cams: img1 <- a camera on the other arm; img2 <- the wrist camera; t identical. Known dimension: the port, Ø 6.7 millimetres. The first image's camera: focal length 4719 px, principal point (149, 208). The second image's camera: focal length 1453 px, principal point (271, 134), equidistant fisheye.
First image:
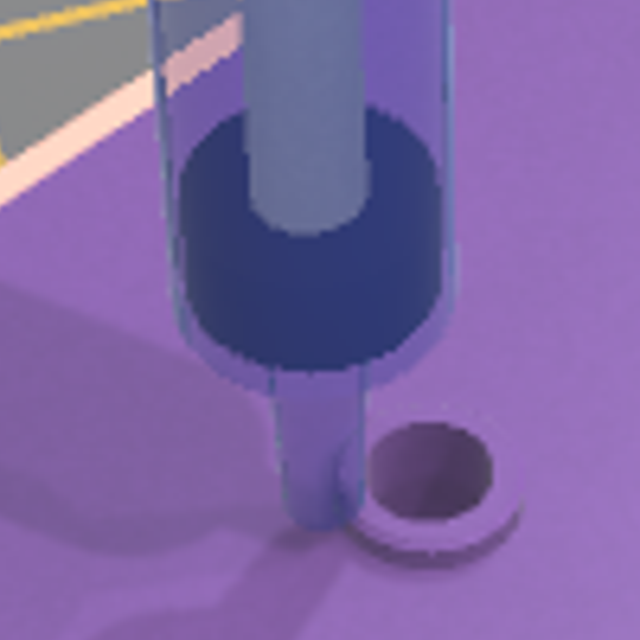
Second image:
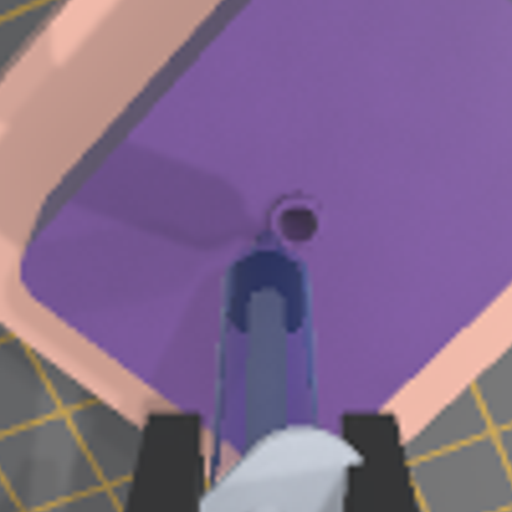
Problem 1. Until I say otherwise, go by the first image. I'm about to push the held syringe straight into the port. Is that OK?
Not yet. Move the held syringe 5.4 mm right and 2.1 mm away from the camera. Then guide it straight in.
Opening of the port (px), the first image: (428, 471)
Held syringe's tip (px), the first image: (323, 499)
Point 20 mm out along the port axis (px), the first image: (422, 207)
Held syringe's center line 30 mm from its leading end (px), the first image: (304, 89)
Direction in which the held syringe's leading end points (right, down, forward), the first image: [0.06, 0.68, 0.73]
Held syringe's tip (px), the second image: (267, 241)
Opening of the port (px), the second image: (297, 224)
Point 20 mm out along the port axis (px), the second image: (299, 276)
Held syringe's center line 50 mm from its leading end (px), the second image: (266, 393)
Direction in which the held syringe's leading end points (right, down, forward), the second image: [0.00, -0.34, 0.94]
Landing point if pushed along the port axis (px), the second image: (267, 240)
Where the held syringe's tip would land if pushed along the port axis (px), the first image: (324, 507)
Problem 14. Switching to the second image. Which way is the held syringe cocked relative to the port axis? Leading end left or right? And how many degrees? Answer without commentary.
0 degrees
